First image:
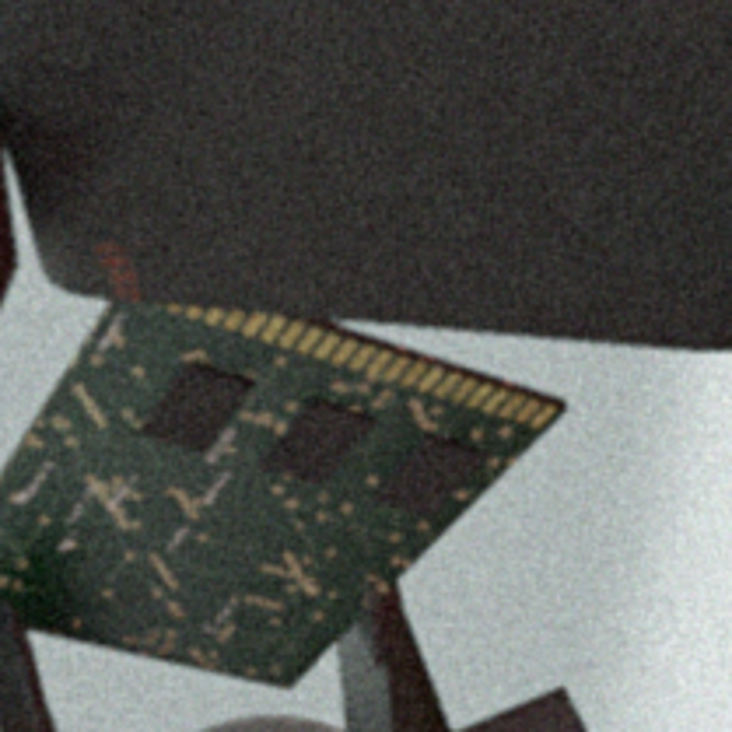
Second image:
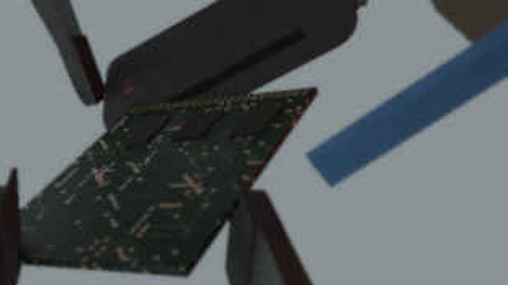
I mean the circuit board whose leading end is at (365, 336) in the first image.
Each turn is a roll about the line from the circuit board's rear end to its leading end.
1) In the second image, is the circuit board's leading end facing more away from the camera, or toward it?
Away
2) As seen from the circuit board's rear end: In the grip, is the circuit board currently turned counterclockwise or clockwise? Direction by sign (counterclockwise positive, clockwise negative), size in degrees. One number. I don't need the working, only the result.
+23
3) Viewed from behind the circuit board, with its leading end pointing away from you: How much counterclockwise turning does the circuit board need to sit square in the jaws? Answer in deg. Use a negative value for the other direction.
-23
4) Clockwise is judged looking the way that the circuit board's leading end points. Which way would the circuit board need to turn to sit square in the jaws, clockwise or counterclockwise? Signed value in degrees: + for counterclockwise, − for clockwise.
-23
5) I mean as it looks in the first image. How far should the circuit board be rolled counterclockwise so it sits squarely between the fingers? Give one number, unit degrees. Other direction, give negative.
+23
